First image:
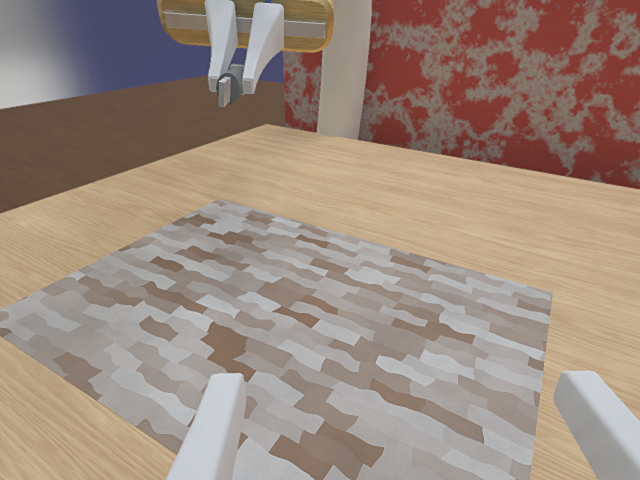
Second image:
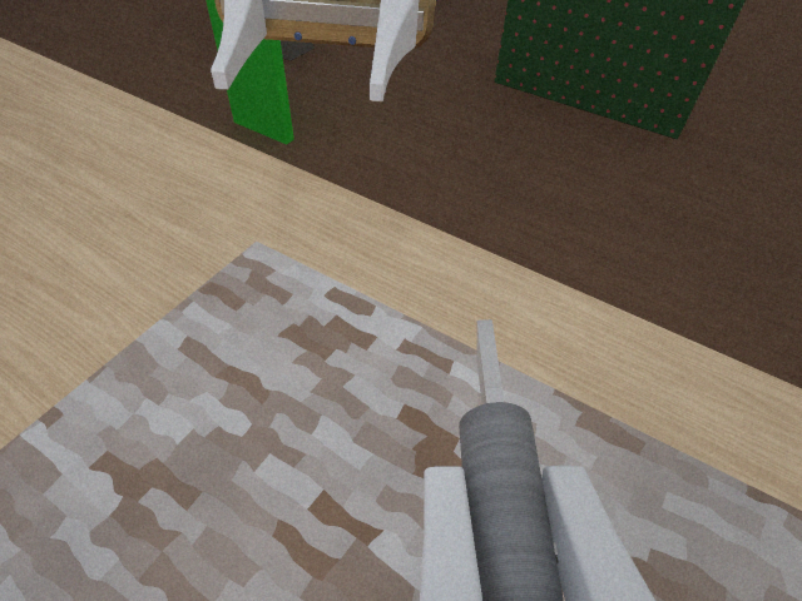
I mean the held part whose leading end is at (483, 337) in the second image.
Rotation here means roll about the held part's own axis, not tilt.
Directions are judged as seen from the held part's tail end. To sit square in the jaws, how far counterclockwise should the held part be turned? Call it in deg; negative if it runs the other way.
-4.9
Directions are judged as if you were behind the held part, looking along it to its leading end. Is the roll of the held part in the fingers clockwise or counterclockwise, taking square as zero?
Counterclockwise
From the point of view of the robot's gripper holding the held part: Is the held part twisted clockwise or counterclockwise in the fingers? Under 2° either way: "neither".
Counterclockwise
